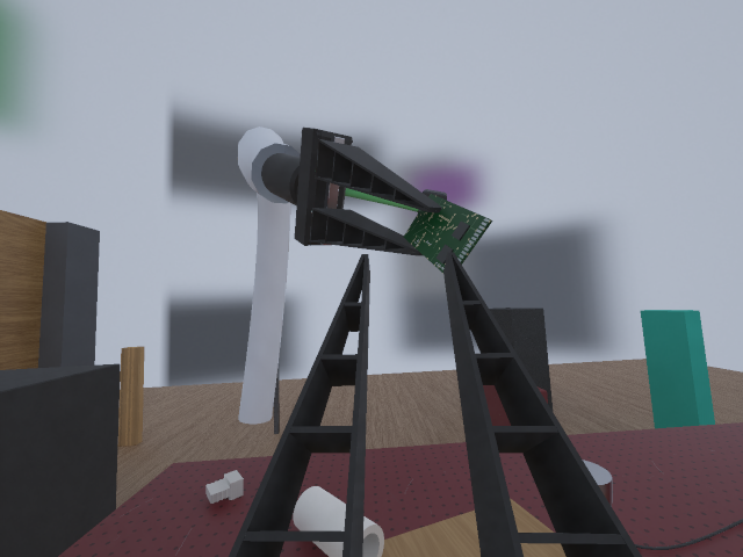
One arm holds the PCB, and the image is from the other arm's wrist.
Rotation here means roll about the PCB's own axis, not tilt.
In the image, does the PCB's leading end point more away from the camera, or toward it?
Toward
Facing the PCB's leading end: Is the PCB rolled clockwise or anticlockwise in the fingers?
Clockwise
